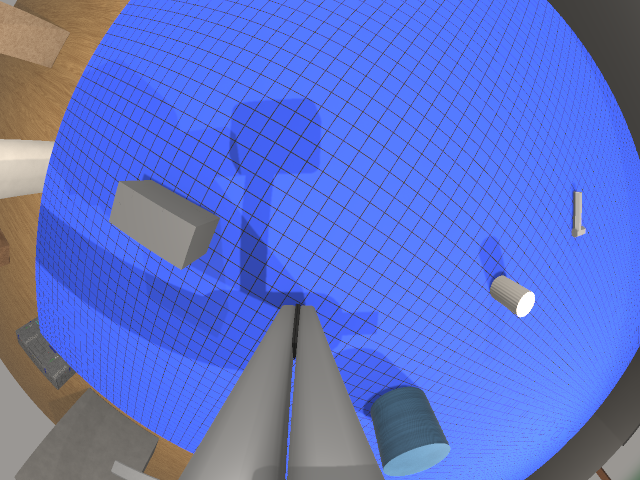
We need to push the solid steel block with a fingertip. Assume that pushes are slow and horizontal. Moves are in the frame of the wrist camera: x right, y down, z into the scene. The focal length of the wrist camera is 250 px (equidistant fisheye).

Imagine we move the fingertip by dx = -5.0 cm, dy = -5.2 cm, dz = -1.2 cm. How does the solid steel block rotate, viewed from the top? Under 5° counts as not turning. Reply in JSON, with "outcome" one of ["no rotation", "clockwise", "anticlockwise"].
{"outcome": "anticlockwise"}

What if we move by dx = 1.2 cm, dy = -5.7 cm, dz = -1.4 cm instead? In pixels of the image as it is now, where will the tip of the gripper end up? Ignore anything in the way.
(318, 210)

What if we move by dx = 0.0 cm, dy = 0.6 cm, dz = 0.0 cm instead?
(298, 321)

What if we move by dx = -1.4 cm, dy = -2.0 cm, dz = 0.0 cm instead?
(274, 279)

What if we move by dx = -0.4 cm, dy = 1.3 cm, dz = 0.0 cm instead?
(292, 332)
